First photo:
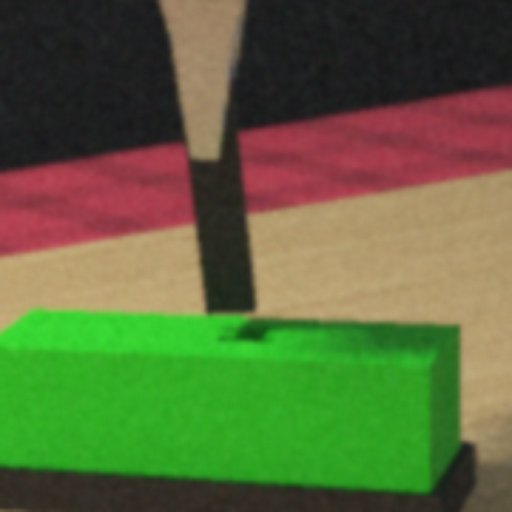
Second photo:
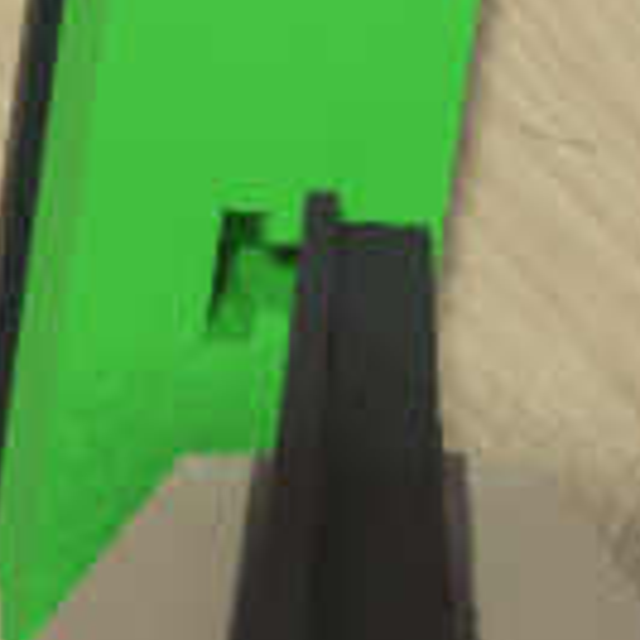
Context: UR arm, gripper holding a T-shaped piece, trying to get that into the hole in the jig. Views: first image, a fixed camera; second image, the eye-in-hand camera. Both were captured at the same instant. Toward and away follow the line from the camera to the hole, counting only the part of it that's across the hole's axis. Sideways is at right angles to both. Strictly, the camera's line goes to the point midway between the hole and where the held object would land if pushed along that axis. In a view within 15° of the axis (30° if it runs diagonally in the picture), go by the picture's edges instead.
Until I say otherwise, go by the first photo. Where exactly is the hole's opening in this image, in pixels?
(251, 334)
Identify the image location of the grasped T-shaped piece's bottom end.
(233, 302)
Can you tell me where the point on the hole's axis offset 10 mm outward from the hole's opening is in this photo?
(250, 279)
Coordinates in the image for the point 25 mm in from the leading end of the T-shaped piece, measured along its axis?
(219, 177)
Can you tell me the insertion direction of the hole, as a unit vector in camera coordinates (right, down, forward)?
[0.07, 0.96, 0.28]
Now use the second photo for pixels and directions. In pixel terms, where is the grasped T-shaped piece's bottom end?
(369, 248)
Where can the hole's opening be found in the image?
(280, 278)
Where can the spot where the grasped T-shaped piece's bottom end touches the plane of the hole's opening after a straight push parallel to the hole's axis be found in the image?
(353, 222)
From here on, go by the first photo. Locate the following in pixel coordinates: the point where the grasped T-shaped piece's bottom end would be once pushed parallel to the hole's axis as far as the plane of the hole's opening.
(234, 326)
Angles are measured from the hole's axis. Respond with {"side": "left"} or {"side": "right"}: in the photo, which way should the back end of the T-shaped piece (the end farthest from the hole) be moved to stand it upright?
{"side": "right"}
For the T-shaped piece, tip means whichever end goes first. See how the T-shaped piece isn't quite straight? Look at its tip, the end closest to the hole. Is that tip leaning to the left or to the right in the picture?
Right
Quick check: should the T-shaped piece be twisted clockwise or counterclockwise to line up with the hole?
clockwise
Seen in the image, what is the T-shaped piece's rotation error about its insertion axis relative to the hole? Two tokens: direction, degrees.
anticlockwise 9
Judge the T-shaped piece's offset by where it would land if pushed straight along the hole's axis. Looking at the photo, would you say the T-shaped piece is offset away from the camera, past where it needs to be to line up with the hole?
Yes
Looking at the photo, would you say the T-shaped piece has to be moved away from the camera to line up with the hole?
No
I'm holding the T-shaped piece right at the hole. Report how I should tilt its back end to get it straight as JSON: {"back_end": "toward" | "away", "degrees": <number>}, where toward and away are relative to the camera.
{"back_end": "away", "degrees": 15}
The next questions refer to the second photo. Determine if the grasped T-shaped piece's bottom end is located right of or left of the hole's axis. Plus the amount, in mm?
right, 7 mm
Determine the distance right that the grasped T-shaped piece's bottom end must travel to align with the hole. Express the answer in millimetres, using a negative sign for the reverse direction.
-7
